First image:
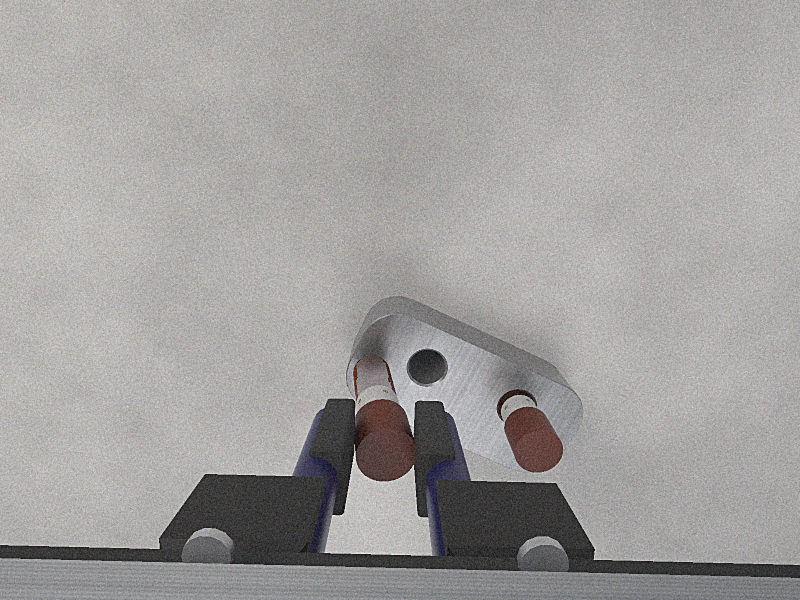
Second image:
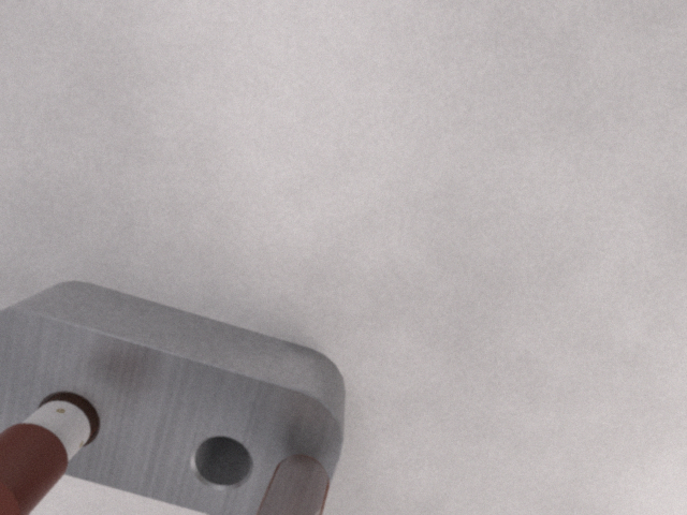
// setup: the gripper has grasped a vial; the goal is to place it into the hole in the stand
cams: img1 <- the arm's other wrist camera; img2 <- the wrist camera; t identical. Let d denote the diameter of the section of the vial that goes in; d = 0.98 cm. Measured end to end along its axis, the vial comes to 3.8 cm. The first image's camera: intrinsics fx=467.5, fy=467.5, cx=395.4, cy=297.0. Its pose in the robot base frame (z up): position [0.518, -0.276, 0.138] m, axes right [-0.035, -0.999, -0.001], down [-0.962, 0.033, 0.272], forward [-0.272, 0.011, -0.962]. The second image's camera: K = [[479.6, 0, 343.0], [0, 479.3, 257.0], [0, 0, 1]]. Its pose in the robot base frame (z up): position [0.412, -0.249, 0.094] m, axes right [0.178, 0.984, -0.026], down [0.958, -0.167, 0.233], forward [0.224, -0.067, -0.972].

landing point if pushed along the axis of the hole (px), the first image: (372, 364)
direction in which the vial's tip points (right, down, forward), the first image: [-0.13, -0.27, 0.95]
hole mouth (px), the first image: (427, 367)

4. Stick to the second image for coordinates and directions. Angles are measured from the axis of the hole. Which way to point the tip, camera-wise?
Away from the camera.

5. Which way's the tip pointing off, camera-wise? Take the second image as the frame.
Toward the camera.
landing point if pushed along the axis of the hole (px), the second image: (305, 459)
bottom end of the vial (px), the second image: (302, 476)
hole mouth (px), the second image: (221, 463)
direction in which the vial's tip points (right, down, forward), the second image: [0.15, -0.24, 0.96]
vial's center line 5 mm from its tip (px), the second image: (295, 497)
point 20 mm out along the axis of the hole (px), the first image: (432, 403)
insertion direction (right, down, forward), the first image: [0.00, -0.27, 0.96]
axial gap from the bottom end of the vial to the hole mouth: 0.004 m

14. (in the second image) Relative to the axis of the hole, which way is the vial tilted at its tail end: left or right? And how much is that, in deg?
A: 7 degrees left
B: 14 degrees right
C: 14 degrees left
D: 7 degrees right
A

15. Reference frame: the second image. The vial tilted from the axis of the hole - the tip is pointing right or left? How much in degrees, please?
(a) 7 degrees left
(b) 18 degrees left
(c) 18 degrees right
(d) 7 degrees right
d

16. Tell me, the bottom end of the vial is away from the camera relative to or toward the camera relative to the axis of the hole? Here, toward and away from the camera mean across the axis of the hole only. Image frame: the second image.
toward
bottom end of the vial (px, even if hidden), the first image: (371, 370)

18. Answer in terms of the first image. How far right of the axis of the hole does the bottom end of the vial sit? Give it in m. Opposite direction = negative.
-0.015

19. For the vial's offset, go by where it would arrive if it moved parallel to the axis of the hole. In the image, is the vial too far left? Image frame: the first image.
Yes
